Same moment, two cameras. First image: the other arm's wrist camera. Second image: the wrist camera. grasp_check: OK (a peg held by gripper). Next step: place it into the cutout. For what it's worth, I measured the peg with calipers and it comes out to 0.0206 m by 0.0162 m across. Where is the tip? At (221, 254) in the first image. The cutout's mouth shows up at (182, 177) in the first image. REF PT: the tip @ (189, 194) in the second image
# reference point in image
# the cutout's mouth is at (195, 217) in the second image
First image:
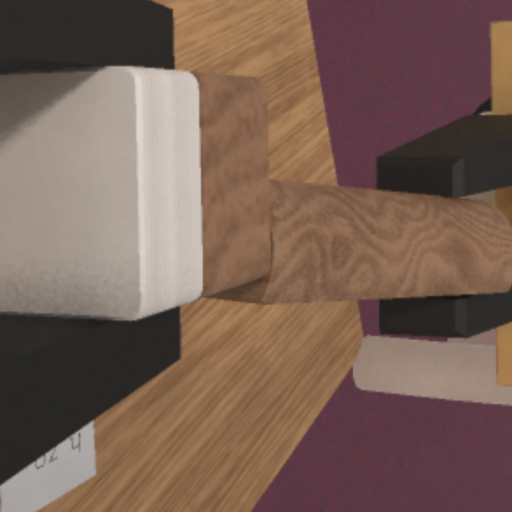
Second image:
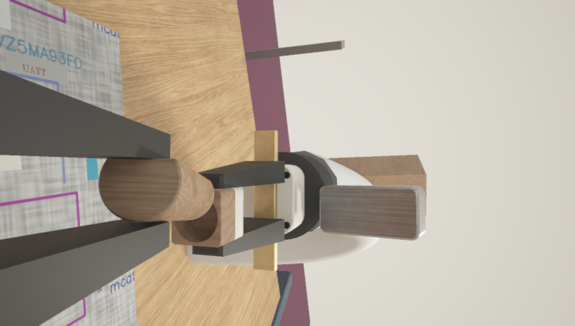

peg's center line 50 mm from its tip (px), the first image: (452, 255)
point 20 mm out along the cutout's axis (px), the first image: (264, 168)
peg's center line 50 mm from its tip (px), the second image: (147, 182)
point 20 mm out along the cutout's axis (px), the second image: (167, 225)
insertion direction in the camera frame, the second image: [0.27, 0.02, 0.96]
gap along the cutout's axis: 6.8 mm
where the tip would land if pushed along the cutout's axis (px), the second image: (197, 193)
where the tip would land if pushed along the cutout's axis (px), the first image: (191, 262)
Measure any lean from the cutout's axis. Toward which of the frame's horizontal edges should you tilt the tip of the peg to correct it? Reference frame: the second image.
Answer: Toward the top edge
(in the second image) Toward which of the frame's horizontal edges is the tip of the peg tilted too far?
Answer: Toward the bottom edge
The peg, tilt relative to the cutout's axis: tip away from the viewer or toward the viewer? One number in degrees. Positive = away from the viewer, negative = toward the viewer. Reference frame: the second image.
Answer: +20
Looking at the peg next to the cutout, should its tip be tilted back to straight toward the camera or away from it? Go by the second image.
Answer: Its tip should be tilted back toward the camera.
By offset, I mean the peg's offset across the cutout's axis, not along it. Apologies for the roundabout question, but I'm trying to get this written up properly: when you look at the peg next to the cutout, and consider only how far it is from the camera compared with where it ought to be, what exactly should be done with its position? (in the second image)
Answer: Move it farther from the camera
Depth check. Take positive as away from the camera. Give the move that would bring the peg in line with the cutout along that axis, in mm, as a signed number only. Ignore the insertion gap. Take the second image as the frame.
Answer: +3.0
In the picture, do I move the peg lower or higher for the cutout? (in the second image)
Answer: Move it lower in the picture.
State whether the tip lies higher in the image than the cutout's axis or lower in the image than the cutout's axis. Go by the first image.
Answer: lower
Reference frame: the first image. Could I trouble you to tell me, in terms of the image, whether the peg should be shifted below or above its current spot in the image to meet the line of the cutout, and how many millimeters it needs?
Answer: Above, 10.4 mm
